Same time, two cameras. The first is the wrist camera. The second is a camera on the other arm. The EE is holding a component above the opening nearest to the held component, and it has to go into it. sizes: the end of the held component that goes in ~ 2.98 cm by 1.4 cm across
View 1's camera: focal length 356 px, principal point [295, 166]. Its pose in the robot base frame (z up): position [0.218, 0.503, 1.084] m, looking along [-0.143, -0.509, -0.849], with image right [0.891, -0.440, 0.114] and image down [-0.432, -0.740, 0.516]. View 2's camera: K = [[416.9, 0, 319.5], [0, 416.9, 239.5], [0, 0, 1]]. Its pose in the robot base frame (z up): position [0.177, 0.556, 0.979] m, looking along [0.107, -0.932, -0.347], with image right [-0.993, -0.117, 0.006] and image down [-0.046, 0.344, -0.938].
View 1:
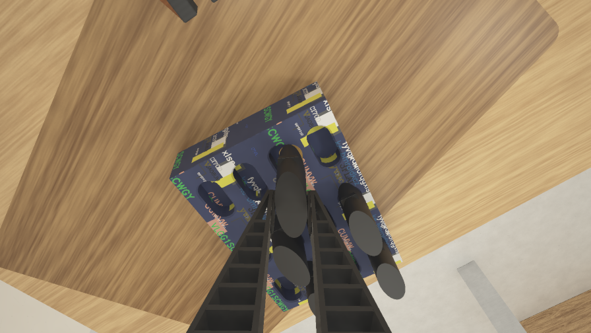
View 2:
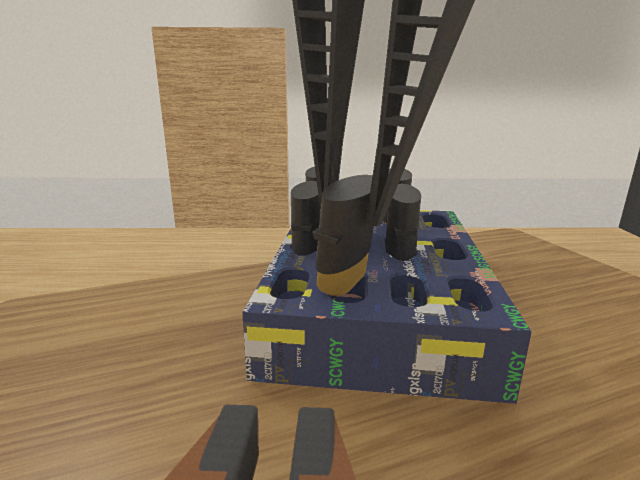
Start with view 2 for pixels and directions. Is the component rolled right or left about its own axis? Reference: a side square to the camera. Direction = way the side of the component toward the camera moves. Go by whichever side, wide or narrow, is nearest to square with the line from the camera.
left

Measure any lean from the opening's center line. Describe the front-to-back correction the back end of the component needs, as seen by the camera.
Leaning away from the camera

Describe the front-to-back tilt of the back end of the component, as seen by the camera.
Leaning toward the camera

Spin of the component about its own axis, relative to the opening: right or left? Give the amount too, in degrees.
22° left

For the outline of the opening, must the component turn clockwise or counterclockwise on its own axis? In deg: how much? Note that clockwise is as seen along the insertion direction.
22° counterclockwise

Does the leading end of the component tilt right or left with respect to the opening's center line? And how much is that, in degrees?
5° left

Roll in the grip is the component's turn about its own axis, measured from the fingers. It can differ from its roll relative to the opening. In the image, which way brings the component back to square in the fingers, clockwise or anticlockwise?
clockwise

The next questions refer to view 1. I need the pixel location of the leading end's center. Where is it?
[291, 165]

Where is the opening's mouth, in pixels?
[287, 166]

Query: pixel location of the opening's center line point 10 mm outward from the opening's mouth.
[288, 174]

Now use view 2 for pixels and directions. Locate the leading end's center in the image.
[341, 279]

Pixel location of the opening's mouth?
[348, 284]

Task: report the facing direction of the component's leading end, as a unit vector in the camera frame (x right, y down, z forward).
[-0.09, 0.90, 0.42]

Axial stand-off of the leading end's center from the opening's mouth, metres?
0.0026 m

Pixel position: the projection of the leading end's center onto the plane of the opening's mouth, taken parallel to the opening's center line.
[341, 284]

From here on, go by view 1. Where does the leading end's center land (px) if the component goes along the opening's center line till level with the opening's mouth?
[291, 163]
